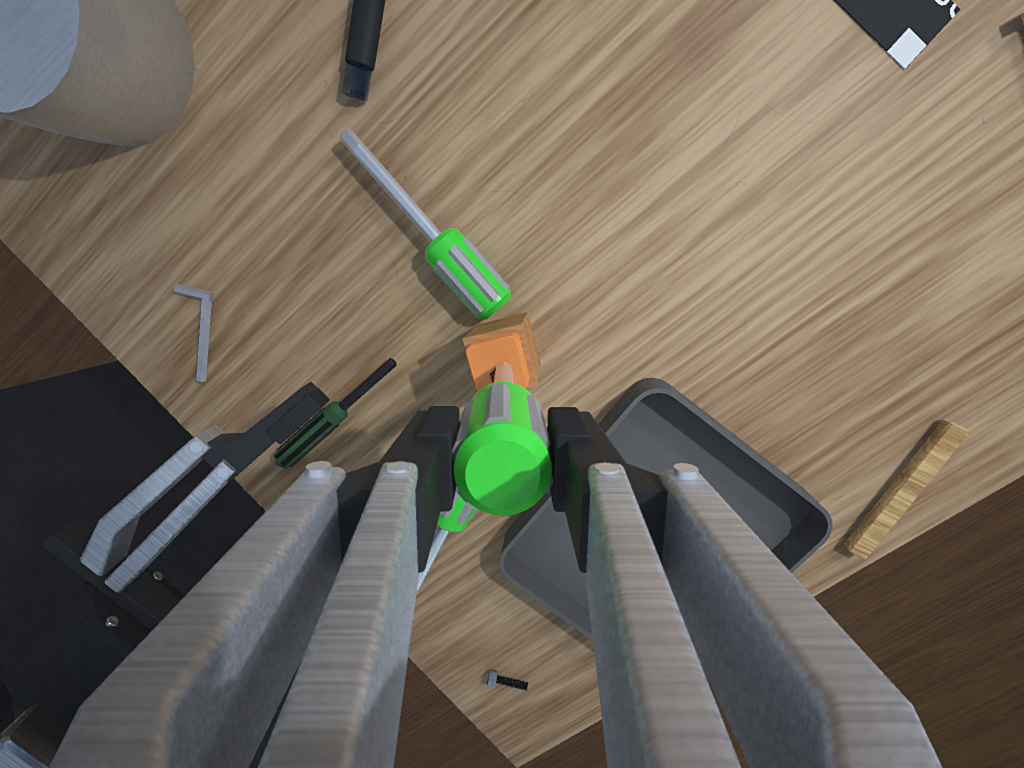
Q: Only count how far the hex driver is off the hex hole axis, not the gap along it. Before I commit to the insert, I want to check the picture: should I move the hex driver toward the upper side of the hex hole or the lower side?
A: Move it toward the lower side in the picture.
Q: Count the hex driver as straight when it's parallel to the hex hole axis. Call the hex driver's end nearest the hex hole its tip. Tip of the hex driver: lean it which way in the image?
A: Right
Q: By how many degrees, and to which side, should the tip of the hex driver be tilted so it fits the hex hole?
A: 6° to the right
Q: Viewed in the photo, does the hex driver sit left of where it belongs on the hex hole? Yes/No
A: No
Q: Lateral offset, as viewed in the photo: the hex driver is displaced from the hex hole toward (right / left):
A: Right
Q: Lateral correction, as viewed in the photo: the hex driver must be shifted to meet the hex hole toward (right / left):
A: Left
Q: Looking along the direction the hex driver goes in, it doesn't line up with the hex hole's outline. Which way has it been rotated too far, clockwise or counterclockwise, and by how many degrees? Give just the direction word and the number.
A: clockwise 15
